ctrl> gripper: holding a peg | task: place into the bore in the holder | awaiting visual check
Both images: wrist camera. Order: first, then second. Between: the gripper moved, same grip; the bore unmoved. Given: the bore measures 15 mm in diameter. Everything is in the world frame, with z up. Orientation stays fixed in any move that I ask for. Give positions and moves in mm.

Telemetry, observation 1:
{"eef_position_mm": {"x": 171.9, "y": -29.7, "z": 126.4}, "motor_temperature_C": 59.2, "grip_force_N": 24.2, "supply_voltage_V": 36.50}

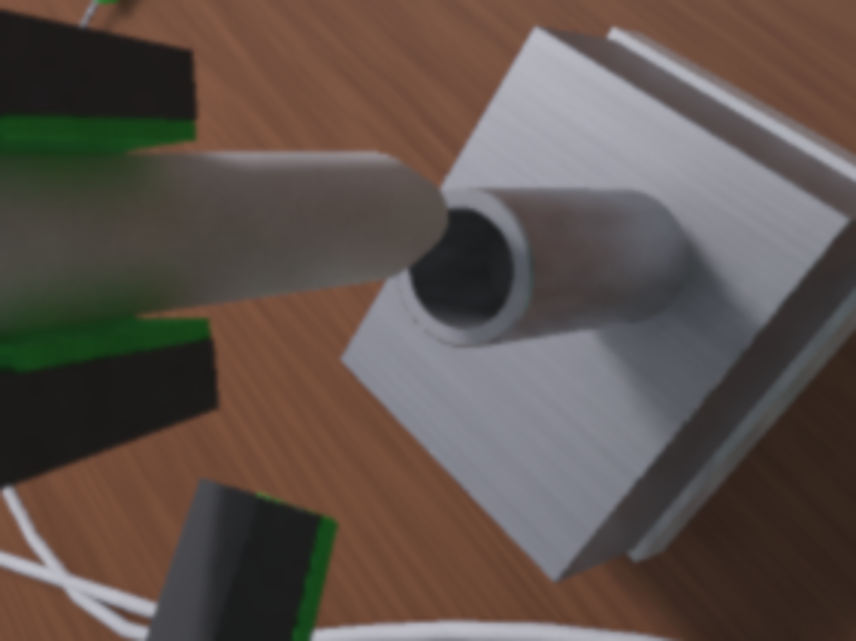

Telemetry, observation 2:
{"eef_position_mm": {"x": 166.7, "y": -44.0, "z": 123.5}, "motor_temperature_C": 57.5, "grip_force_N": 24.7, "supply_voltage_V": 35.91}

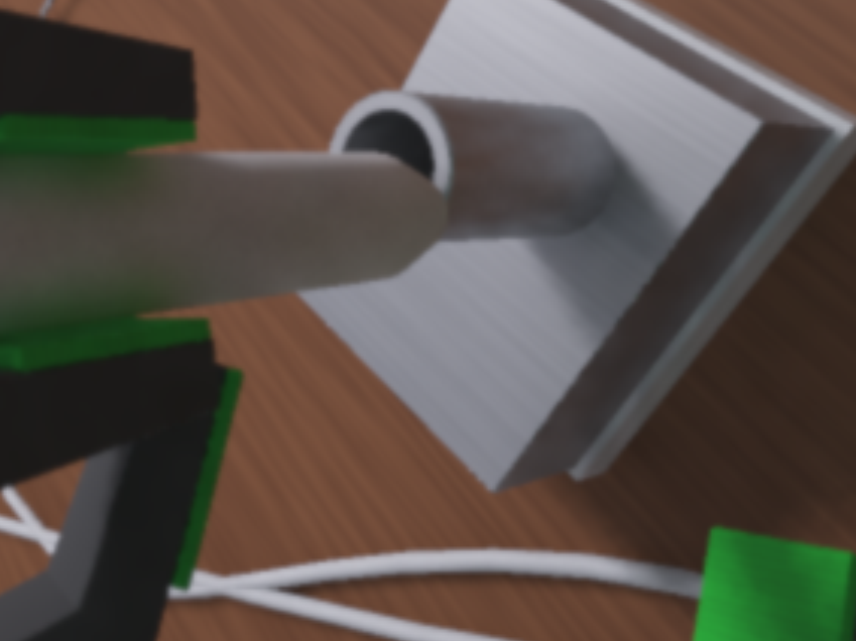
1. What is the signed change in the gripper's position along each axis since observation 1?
{"x": -5.2, "y": -14.3, "z": -2.9}
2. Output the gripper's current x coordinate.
166.7
